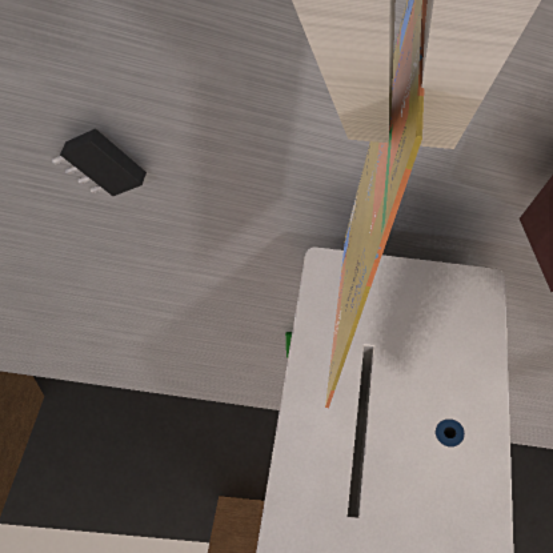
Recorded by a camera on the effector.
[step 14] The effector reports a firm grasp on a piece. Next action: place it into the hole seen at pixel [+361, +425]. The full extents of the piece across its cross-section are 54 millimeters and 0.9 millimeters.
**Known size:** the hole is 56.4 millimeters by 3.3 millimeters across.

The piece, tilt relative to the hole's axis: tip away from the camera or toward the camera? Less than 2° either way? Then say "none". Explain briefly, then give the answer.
If it were straight, the piece would be seen about 31° from end-on
It's seen about 34° from end-on
Its back end leans 34 - 31 = 3° away from the camera, so its tip points toward the camera
Answer: toward
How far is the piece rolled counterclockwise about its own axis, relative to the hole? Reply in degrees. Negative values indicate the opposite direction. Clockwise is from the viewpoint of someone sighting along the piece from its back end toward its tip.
0
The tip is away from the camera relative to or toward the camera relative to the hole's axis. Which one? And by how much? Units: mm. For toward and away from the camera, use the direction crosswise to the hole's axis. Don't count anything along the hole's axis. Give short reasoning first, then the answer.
Tip at [337, 315], hole at [361, 425]
Gap along the axis ≈ 40.0 mm
Pushed straight in, it lands at [334, 381]
Its miss has a component of 41.6 px away from the camera
Scale that way ≈ 2.94 px/mm
Offset = 41.6 / 2.94 = 14.1 mm
Answer: 14.1 mm away
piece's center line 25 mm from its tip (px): [354, 258]
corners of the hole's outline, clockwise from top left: [364, 345], [373, 346], [358, 517], [347, 516]
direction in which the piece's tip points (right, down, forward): [-0.28, 0.50, 0.82]
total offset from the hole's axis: 17.1 mm
